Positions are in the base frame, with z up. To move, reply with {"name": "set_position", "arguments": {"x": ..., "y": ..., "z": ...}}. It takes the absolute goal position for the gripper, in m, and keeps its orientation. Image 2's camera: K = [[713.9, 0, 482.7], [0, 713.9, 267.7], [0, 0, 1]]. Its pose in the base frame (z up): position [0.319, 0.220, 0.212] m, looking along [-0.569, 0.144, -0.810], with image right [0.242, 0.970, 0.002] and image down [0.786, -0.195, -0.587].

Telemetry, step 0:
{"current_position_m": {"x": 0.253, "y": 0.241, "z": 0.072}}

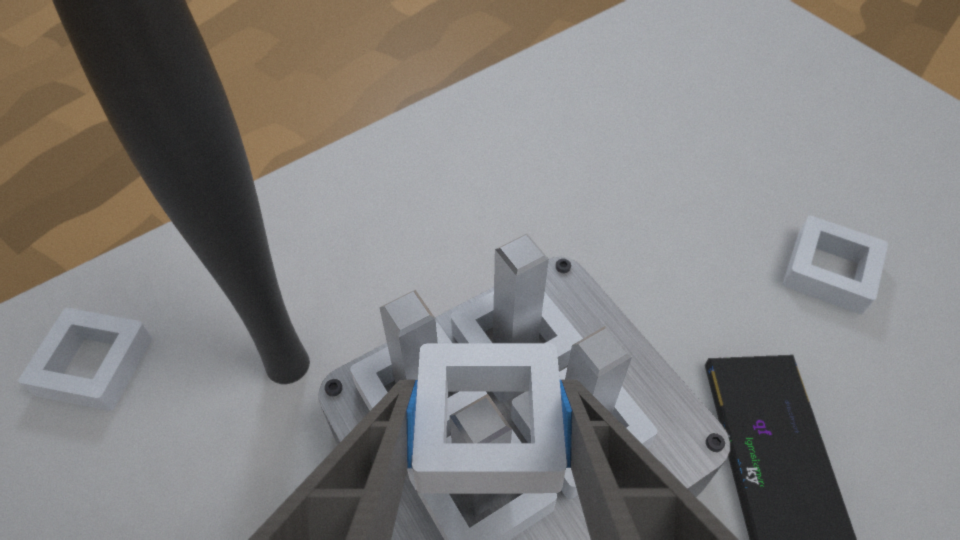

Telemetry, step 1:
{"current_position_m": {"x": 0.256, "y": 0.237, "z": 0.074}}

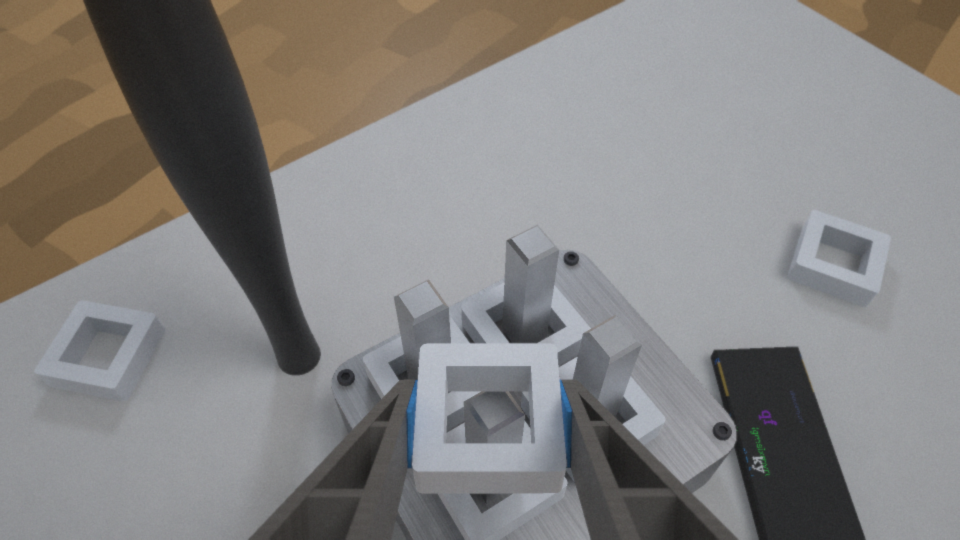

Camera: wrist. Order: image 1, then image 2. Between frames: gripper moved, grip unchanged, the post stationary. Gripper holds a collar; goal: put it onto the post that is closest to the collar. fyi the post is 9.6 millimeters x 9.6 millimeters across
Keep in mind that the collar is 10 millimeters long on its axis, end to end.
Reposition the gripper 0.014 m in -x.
{"name": "set_position", "arguments": {"x": 0.242, "y": 0.237, "z": 0.074}}
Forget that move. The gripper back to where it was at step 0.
{"name": "set_position", "arguments": {"x": 0.253, "y": 0.241, "z": 0.072}}
